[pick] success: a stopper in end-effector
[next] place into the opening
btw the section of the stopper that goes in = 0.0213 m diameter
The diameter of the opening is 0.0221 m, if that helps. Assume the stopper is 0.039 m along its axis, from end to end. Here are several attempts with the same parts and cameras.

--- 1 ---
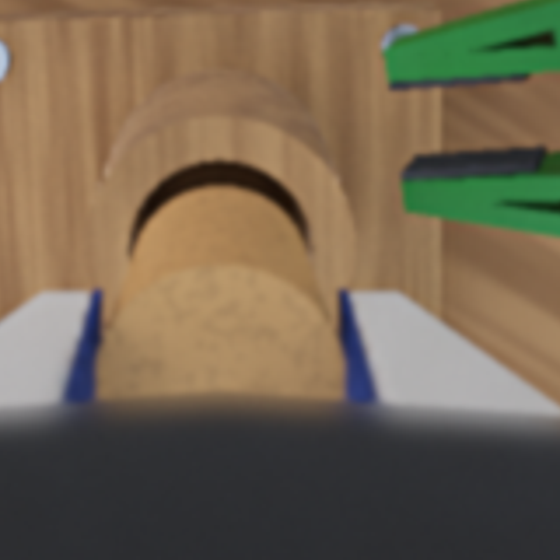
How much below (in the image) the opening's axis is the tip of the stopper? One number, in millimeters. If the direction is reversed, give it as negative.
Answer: 0.0
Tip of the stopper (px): [220, 273]
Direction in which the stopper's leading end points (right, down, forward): [0.00, -0.22, 0.98]

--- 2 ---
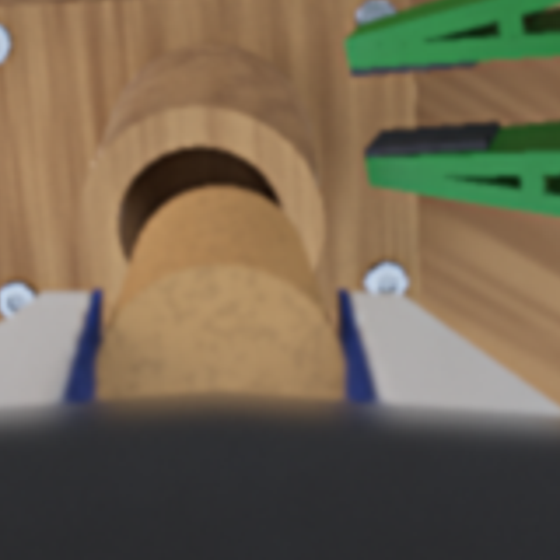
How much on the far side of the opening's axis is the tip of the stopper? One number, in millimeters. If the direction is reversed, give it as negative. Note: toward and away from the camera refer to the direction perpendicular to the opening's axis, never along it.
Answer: -4.0
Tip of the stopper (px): [220, 273]
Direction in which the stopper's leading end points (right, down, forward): [0.00, -0.22, 0.98]

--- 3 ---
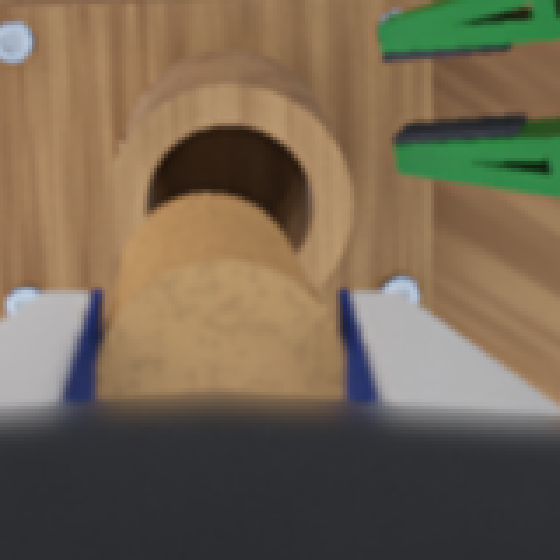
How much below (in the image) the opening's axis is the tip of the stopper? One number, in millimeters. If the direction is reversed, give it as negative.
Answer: 2.3
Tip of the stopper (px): [208, 279]
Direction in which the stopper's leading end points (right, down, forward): [-0.04, -0.19, 0.98]

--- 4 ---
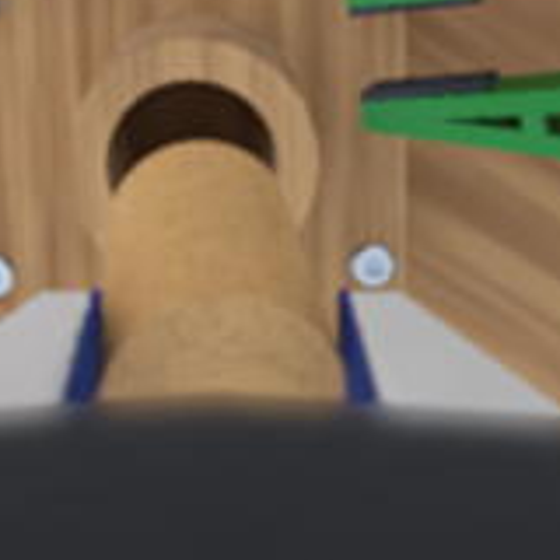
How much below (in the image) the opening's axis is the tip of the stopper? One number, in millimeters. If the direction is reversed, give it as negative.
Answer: 2.1
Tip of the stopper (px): [199, 224]
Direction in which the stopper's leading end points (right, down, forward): [-0.07, -0.41, 0.91]

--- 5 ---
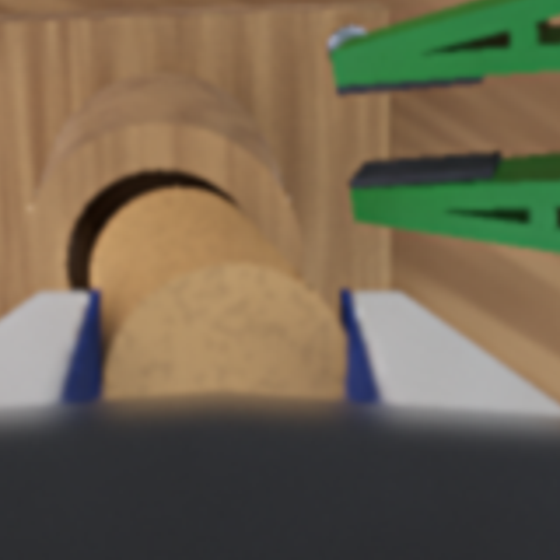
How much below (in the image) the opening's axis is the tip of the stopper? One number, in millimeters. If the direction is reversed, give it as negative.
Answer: 0.7
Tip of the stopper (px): [178, 274]
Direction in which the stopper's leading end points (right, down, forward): [-0.14, -0.22, 0.97]
